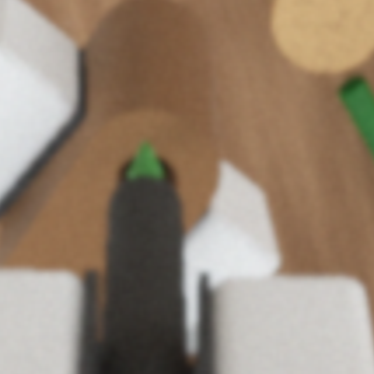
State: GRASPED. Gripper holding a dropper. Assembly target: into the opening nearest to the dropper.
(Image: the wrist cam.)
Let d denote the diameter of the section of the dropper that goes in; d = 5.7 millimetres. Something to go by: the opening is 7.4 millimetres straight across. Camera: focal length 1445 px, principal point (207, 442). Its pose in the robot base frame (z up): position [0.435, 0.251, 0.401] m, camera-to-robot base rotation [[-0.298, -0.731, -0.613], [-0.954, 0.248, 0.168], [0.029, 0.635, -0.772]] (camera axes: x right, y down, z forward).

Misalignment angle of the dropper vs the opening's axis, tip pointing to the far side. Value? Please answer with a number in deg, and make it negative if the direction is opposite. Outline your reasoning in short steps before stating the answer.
If it were straight, the dropper would be seen about 28° from end-on
It's seen about 22° from end-on
Its tail end leans 28 - 22 = 6° to the near side, so its tip points to the far side
So: 6
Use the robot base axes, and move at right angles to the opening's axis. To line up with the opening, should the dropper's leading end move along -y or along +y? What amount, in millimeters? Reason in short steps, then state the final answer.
Move right ≈ 0.2 mm, along [-0.34, -0.94, 0.00]
Move to the far side ≈ 4.9 mm, along [-0.94, 0.34, -0.01]
y: 0.2 × -0.94 + 4.9 × 0.34 = 1.5 mm
So: +y, 1.5 mm
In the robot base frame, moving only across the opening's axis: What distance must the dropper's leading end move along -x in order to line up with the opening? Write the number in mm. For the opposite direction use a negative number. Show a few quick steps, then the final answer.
Move right ≈ 0.2 mm, along [-0.34, -0.94, 0.00]
Move to the far side ≈ 4.9 mm, along [-0.94, 0.34, -0.01]
x: 0.2 × -0.34 + 4.9 × -0.94 = -4.7 mm
So: 4.7
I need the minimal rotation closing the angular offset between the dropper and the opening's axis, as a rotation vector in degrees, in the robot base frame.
[-2, -6, 0]
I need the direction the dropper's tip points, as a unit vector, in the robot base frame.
[-0.09, 0.03, -1.00]
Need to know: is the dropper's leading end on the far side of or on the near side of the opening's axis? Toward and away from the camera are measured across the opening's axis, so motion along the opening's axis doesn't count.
near side
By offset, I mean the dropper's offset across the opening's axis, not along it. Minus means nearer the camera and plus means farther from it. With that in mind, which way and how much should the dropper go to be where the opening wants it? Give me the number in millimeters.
+4.9 mm
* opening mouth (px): (147, 182)
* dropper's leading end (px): (145, 145)
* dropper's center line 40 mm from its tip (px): (145, 312)
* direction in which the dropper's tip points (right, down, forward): [-0.04, -0.56, 0.83]
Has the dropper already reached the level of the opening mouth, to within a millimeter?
yes
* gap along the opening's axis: 0.2 mm
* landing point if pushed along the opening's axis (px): (145, 144)
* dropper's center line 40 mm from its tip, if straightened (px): (142, 350)
